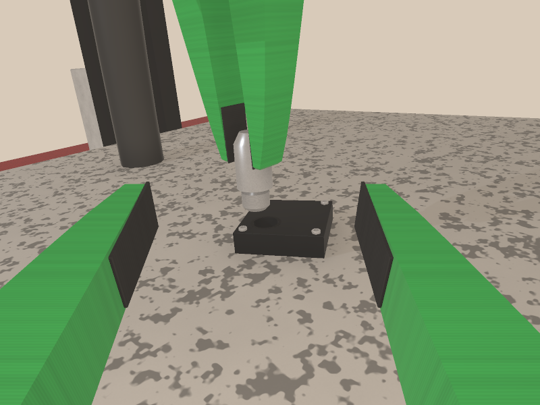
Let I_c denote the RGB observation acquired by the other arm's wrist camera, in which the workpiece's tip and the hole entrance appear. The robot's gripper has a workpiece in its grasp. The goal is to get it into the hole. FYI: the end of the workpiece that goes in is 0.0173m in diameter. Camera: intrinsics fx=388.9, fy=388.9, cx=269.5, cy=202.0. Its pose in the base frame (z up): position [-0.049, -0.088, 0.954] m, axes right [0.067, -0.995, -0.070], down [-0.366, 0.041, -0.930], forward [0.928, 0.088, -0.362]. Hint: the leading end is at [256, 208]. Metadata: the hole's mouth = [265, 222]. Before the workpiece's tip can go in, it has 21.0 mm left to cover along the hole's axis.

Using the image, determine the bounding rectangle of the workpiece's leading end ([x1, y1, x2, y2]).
[246, 205, 266, 211]
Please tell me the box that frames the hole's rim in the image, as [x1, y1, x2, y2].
[253, 217, 278, 227]
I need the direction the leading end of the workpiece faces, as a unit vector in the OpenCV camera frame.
[0.05, 0.94, 0.33]
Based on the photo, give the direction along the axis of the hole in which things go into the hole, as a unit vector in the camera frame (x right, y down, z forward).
[0.07, 0.93, 0.36]
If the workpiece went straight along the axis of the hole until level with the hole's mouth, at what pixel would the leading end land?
[259, 238]
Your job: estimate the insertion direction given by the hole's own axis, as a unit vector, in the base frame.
[0.00, 0.00, -1.00]
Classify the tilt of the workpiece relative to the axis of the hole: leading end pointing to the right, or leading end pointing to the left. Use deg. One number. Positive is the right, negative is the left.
-1
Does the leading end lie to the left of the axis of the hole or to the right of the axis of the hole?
Left
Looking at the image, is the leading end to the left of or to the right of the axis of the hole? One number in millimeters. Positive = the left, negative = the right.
5.4
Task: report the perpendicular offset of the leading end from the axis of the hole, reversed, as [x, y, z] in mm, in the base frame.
[24.8, -2.4, 0.0]
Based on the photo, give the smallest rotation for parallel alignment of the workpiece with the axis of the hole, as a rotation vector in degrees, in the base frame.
[-1, -2, 0]
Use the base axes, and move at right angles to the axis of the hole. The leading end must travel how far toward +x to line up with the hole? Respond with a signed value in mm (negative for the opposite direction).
24.8
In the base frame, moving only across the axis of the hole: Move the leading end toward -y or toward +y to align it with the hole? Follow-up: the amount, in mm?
-y, 2.4 mm
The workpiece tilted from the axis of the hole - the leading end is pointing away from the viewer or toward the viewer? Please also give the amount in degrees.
Toward, 2°
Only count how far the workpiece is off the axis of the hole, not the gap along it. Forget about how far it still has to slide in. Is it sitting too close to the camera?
Yes
